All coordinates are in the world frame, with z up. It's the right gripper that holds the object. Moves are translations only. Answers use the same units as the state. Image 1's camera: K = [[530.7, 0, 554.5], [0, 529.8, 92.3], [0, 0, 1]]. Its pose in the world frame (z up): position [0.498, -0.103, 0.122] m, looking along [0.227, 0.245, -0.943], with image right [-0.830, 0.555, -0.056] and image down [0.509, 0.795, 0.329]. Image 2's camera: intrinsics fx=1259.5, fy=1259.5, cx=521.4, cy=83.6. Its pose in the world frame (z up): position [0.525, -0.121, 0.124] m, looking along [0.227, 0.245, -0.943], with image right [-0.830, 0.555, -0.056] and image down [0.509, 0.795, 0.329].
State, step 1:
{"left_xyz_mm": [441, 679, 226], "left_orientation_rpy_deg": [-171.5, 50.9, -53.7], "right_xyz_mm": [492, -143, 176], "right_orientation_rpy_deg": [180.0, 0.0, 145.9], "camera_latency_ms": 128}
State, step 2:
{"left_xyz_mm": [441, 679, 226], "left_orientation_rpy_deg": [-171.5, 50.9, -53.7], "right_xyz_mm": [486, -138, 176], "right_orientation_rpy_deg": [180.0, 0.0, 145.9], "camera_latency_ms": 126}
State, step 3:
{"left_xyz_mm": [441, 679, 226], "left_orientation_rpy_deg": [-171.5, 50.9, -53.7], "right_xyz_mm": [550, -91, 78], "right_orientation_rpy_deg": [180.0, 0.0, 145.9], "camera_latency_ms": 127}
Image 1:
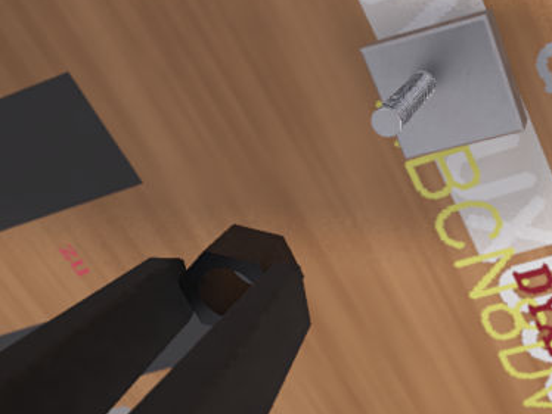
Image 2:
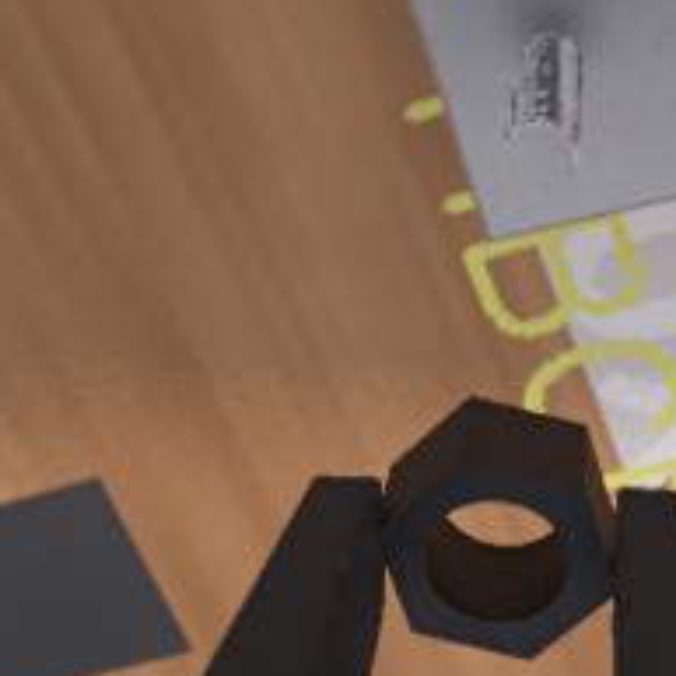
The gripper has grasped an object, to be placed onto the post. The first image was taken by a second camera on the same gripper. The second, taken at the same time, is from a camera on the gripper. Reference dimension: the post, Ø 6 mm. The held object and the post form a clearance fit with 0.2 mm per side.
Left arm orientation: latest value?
[-171.5, 50.9, -53.7]
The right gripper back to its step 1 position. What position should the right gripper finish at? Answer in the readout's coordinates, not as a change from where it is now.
[492, -143, 176]
